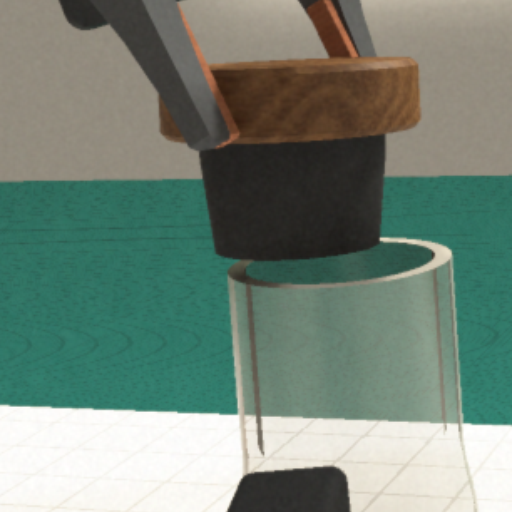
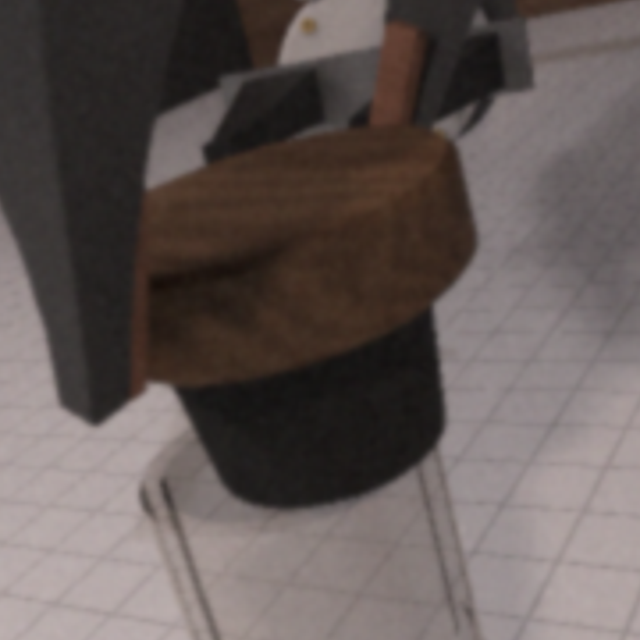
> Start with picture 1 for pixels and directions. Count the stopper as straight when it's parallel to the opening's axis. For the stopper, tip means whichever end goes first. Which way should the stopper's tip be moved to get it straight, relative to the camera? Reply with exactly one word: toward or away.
away

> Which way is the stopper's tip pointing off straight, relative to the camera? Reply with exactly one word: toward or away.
toward

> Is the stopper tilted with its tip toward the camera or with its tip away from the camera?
It's tilted 2° with its tip toward the camera.

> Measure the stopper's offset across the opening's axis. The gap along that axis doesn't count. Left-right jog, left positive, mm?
-6.4 mm

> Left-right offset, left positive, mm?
6.4 mm

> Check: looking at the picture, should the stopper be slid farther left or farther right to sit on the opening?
Farther right

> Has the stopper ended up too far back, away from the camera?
Yes

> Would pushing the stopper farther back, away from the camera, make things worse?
Yes
